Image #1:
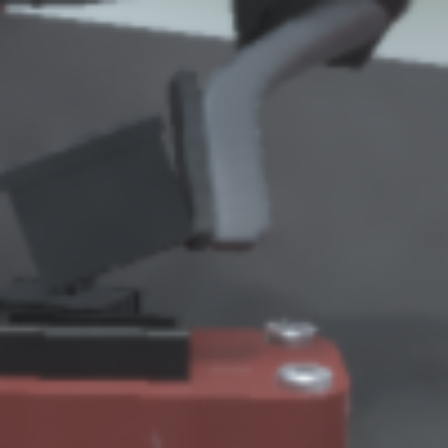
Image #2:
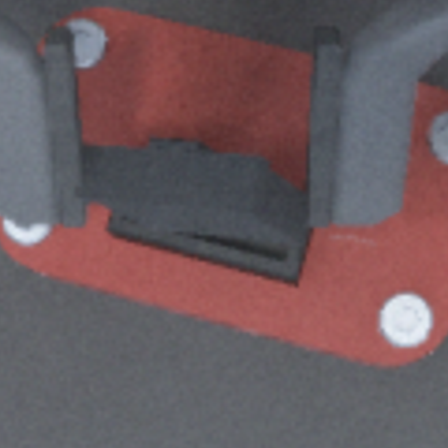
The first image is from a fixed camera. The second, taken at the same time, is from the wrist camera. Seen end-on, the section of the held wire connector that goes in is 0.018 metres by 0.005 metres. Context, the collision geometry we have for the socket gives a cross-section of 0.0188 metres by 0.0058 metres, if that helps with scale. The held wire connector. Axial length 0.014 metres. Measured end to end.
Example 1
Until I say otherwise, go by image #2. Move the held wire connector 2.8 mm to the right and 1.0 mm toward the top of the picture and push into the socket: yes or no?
No. That move goes the wrong way. Tilt the held wire connector's upper end 20° to the right and 6° toward the bottom of the picture, pivoting on its leading end. Twist it 5° clockwise, as seen from its upper end. Shift the held wire connector 2.8 mm to the left and 1.0 mm toward the top of the picture. Then guide it straight in.

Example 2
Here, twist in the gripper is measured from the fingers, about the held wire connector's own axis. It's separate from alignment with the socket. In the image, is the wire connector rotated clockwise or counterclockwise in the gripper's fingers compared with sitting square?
clockwise

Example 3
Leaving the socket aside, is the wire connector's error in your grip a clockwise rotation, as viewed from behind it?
Yes

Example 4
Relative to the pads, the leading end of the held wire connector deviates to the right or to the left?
Right

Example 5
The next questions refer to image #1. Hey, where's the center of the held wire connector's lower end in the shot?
(120, 263)

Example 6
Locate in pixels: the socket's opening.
(92, 321)

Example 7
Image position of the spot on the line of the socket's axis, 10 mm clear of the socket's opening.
(94, 234)

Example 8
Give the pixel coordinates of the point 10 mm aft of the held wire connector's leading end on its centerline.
(89, 180)

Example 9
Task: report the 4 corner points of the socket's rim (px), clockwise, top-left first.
(10, 313), (175, 317), (176, 328), (8, 325)

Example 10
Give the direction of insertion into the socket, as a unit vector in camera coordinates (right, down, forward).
[-0.04, 0.97, 0.26]

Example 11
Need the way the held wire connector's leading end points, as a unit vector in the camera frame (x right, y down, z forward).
[0.32, 0.91, 0.26]

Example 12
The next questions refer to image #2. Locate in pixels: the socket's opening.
(210, 215)

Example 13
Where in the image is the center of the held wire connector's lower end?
(229, 214)

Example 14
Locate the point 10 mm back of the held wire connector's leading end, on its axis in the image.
(185, 189)

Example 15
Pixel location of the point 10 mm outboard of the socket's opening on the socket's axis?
(199, 199)

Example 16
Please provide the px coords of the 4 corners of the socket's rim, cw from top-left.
(136, 170), (299, 212), (285, 262), (122, 219)

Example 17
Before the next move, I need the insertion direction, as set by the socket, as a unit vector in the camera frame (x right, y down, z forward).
[0.09, 0.07, 0.99]

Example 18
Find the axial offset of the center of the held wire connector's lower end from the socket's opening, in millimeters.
6.8

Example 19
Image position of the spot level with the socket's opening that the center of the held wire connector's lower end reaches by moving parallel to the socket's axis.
(235, 224)

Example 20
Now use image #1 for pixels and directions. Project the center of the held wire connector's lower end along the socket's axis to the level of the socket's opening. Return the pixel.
(119, 322)

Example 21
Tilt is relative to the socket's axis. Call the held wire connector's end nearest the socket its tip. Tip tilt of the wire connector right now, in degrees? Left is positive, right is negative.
-21°

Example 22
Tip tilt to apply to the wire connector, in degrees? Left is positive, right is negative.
+21°
